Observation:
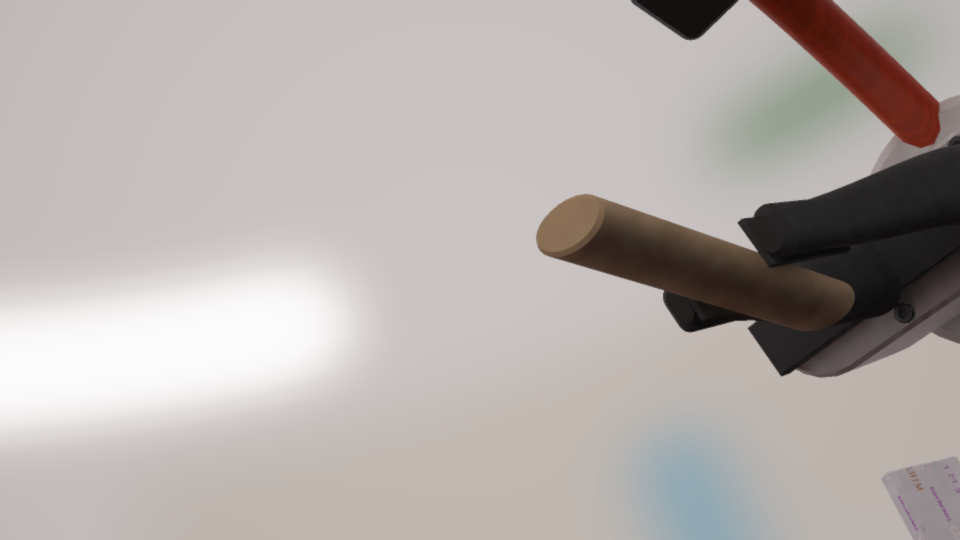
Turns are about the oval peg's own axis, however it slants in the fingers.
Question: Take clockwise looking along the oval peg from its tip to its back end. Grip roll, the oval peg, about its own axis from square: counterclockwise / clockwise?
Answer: Clockwise
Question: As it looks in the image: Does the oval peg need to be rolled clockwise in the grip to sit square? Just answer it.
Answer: No
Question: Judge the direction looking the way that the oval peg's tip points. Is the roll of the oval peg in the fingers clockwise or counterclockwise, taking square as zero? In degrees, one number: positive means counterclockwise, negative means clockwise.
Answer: 22
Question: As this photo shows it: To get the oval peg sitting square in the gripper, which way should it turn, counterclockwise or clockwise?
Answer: Counterclockwise
